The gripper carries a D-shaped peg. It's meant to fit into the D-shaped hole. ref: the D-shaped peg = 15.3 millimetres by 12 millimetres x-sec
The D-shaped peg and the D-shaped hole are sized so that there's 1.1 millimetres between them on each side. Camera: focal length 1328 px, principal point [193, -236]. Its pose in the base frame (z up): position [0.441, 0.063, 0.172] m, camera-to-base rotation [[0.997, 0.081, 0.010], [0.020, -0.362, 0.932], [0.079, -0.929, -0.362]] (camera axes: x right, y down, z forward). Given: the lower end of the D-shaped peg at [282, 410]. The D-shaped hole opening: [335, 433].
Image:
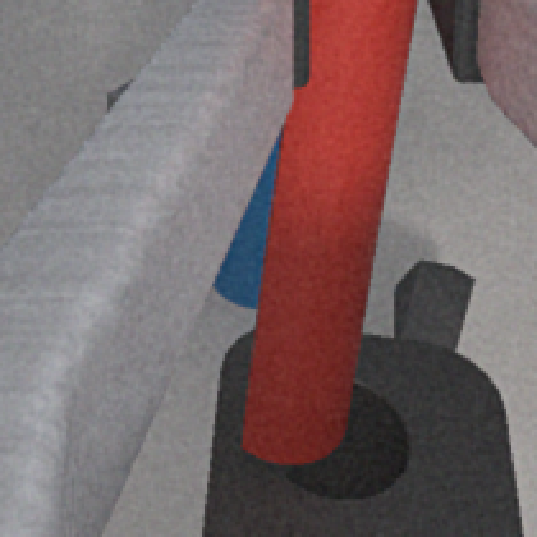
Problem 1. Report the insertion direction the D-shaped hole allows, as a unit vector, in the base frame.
[0.00, 0.00, -1.00]
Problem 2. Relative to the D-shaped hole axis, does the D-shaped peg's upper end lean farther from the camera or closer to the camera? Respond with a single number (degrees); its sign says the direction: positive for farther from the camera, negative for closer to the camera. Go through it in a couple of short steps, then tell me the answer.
Leading end at [282, 410]
50 mm back along its center line: [335, 45]
If it were straight, that would be at [331, 50]
The difference has a component of 5.0 px farther from the camera
At about 5.22 px/mm, that's 5.0 / 5.22 = 1.0 mm
Its upper end leans asin(1.0 / 50) = 1° that way, so its leading end points closer to the camera
Answer: 1
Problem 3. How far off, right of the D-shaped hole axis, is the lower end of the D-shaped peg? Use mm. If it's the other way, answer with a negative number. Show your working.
Leading end at [282, 410], D-shaped hole at [335, 433]
Gap along the axis ≈ 2.0 mm
Pushed straight in, it lands at [280, 422]
Its miss has a component of 55.5 px left
Scale that way ≈ 8.57 px/mm
Offset = 55.5 / 8.57 = 6.5 mm
Answer: -6.5
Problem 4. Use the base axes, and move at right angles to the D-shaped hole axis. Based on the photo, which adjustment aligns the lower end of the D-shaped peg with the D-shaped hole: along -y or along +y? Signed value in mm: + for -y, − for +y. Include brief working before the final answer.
Move right ≈ 6.5 mm, along [0.98, -0.18, 0.00]
Move farther from the camera ≈ 0.3 mm, along [0.18, 0.98, 0.00]
y: 6.5 × -0.18 + 0.3 × 0.98 = -0.9 mm
Answer: 0.9
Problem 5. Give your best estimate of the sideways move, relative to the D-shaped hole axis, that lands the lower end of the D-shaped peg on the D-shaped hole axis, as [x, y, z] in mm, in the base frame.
[6.4, -0.9, 0.0]
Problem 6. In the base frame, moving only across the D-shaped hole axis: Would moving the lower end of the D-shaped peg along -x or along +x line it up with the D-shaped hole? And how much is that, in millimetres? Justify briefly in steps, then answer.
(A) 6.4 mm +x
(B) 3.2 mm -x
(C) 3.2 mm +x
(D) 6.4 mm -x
Move right ≈ 6.5 mm, along [0.98, -0.18, 0.00]
Move farther from the camera ≈ 0.3 mm, along [0.18, 0.98, 0.00]
x: 6.5 × 0.98 + 0.3 × 0.18 = 6.4 mm
Answer: A
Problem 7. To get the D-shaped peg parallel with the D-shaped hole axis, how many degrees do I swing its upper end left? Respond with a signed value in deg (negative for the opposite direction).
0
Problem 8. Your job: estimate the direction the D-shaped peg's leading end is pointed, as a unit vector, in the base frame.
[-0.01, -0.02, -1.00]
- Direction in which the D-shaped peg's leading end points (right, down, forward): [-0.09, 0.93, 0.35]
